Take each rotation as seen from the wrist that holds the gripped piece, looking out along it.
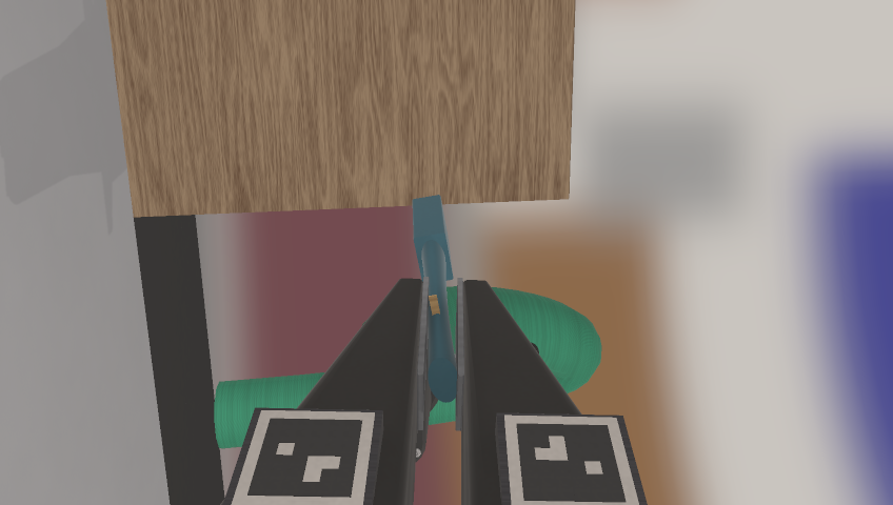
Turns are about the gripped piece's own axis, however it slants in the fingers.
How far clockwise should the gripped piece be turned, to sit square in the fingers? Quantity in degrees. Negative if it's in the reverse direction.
11
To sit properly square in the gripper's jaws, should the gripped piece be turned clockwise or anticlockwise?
clockwise
